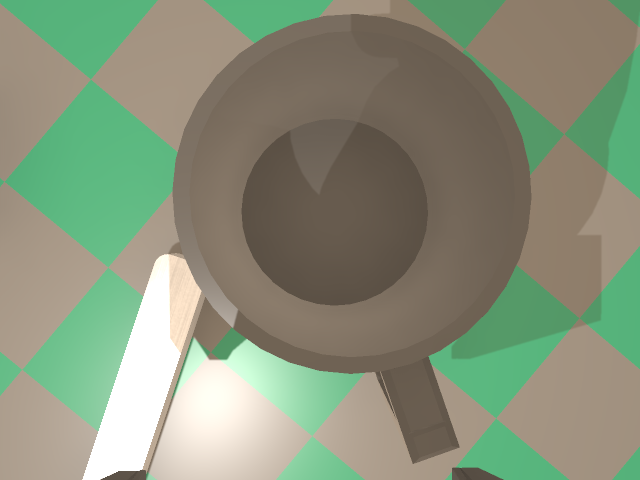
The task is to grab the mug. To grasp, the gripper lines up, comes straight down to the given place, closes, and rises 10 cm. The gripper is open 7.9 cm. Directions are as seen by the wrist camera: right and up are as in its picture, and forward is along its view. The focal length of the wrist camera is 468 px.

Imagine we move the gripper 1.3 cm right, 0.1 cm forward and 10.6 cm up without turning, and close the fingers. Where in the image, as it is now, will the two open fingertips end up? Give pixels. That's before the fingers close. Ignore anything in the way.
(197, 68) and (500, 70)

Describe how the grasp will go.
It slips out as the fingers close.

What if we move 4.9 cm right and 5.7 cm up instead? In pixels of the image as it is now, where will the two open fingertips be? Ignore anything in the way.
(337, 255) and (639, 255)

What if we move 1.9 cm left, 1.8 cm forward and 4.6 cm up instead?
(104, 290) and (371, 290)

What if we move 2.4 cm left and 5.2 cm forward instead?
(134, 406) and (349, 405)
